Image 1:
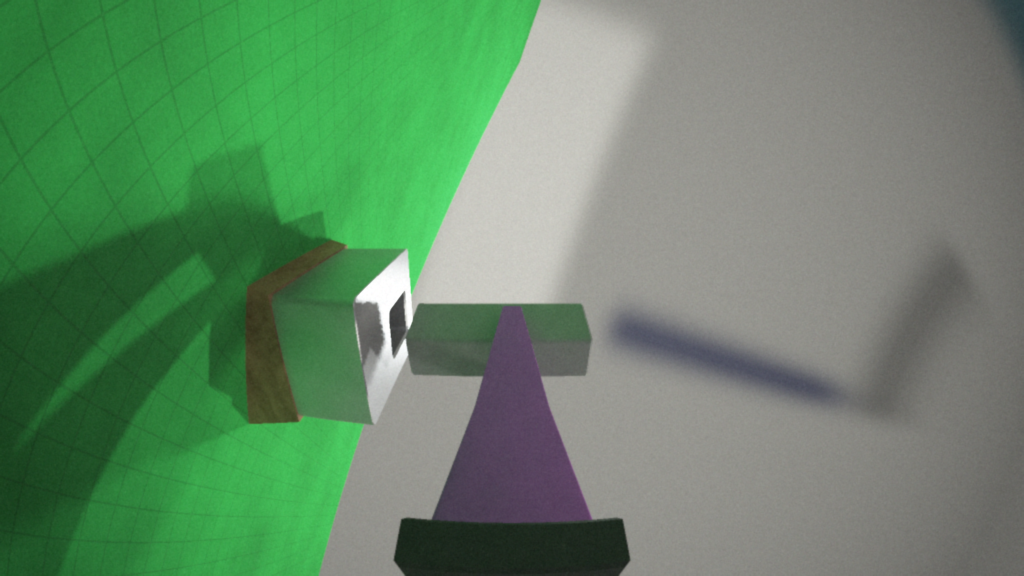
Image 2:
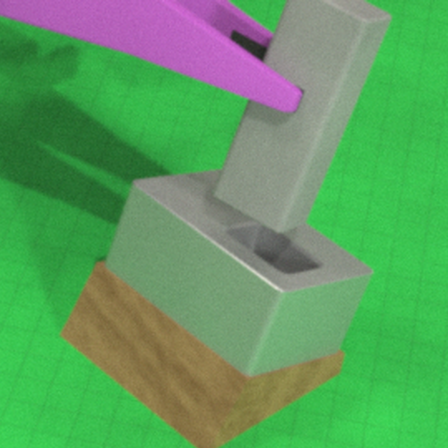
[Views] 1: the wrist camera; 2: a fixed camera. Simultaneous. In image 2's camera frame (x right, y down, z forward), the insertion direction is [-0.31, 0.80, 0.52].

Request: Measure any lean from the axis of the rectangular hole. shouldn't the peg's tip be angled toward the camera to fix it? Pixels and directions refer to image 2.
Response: no
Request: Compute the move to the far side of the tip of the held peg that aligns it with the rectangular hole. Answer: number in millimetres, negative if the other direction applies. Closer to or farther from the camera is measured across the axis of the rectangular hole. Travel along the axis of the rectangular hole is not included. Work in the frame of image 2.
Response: -2.1
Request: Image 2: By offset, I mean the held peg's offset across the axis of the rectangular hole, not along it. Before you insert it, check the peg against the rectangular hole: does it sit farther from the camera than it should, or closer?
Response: Farther
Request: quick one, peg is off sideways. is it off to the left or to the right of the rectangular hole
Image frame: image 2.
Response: to the left
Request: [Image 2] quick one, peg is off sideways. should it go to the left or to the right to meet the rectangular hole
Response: to the right
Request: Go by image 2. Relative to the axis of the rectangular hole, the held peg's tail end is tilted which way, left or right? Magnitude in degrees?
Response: 0 degrees
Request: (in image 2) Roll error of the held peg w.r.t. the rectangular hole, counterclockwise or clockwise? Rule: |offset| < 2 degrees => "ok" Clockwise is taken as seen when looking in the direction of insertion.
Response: counterclockwise
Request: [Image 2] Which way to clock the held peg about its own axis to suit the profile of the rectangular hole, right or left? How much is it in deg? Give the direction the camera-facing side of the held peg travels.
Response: left, 11 degrees
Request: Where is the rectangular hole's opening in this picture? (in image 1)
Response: (399, 322)
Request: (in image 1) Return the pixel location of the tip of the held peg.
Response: (414, 338)
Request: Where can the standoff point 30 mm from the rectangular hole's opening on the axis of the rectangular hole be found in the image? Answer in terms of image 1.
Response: (467, 325)
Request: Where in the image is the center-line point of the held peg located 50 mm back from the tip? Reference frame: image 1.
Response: (536, 339)
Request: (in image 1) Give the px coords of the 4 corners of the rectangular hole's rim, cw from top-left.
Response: (405, 290), (408, 330), (393, 358), (388, 313)
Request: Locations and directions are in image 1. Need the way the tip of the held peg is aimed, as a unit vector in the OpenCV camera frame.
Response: [-1.00, 0.00, 0.00]
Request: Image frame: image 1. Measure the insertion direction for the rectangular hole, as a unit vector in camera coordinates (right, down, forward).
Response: [-1.00, -0.02, -0.02]
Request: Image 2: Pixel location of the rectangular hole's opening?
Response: (273, 246)
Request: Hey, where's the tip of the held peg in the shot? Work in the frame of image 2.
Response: (258, 210)
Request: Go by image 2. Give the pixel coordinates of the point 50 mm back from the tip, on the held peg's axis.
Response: (317, 62)
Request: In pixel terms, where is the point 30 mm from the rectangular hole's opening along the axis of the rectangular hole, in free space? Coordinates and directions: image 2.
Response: (307, 161)
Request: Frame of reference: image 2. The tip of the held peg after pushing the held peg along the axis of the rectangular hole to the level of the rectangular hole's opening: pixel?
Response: (248, 234)
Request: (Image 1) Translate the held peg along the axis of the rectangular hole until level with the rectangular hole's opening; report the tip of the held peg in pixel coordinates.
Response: (395, 337)
